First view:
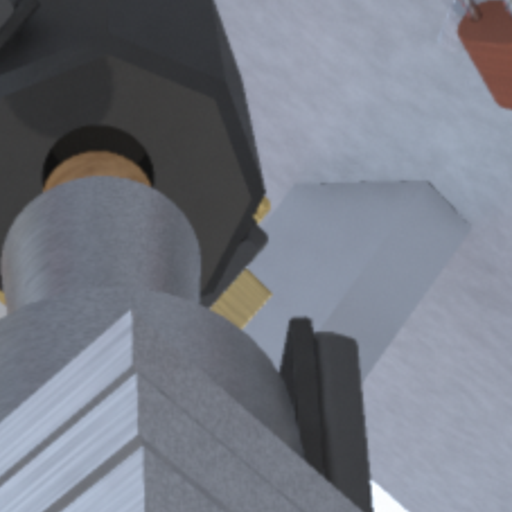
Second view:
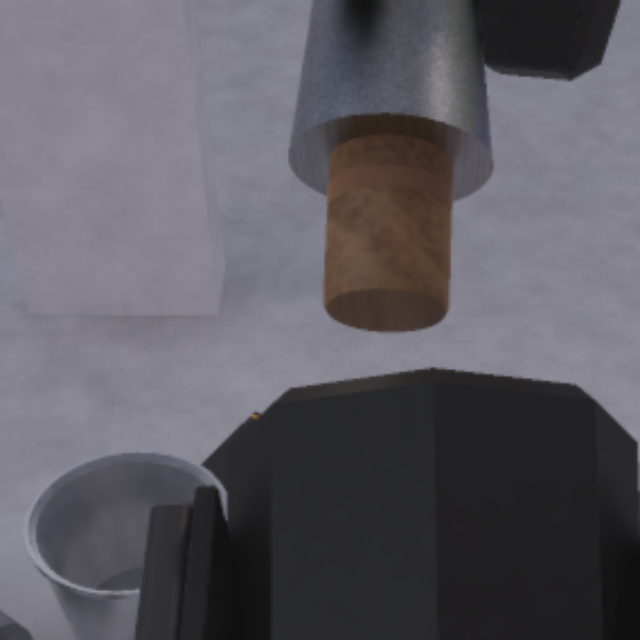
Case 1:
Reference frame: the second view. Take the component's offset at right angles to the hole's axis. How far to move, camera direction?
1.7 mm toward the camera.

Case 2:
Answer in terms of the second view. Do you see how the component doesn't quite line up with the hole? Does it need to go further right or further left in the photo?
It needs to go further right.

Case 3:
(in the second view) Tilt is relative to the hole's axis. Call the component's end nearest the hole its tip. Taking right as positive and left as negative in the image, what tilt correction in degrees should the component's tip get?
3°

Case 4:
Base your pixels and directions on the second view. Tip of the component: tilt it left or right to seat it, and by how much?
Right by 3°

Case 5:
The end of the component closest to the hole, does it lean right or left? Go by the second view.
It leans left.
